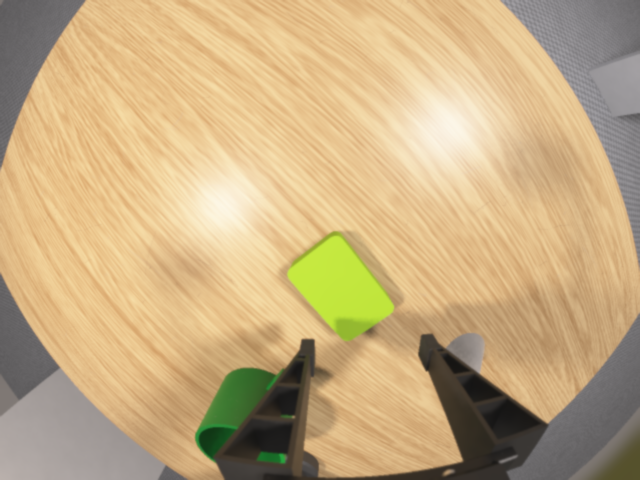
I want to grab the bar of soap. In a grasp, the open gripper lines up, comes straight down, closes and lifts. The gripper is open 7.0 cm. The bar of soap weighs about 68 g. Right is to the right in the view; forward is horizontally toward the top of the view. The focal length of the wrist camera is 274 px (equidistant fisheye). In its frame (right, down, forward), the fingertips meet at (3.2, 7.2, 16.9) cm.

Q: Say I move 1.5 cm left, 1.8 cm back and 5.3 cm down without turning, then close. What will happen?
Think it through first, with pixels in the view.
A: Open fingertips: (301, 332) and (382, 331)
Their height above the table: 0.7 cm
Way in: clear.
The fingers overlap it by 1.5 cm from their tips.
They only catch its edge, so the first finger pushes it aside.
Answer: A finger catches its edge, and pushes it aside.

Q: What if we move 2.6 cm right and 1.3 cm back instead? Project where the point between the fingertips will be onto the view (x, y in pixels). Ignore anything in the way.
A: (404, 361)

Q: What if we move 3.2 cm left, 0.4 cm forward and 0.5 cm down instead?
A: (319, 339)
